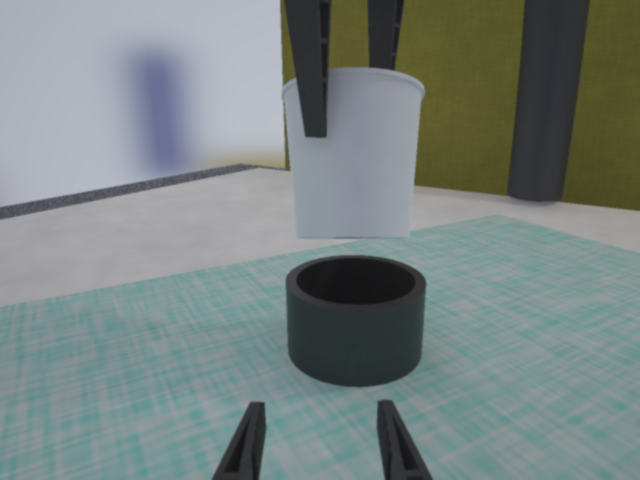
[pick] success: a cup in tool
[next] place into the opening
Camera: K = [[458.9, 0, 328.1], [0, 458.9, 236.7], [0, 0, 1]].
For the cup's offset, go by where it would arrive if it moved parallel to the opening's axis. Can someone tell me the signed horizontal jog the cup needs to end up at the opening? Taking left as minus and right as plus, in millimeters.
+1.7 mm

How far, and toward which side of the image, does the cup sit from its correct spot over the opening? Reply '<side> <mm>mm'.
left 1.7mm

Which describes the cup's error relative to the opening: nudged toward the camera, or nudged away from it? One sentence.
It's nudged away from the camera.

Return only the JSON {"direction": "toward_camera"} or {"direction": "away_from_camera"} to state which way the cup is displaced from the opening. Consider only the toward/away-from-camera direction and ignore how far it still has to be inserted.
{"direction": "away_from_camera"}

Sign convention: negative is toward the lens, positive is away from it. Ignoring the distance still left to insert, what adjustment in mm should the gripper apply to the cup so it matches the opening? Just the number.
-2.3

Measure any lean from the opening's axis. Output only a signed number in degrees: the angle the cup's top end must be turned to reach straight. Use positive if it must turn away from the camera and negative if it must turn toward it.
-19

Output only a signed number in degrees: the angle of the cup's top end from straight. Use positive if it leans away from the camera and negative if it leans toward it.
19
